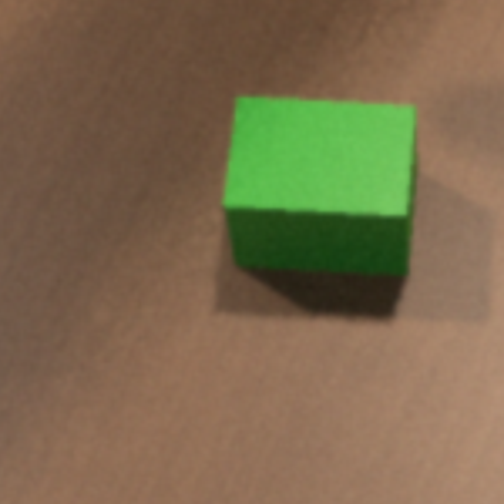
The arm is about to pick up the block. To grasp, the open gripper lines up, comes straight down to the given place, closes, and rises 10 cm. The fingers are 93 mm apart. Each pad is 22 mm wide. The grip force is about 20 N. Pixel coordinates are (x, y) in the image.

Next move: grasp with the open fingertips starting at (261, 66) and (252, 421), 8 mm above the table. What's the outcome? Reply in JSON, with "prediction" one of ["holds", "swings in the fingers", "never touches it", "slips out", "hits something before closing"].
{"prediction": "holds"}
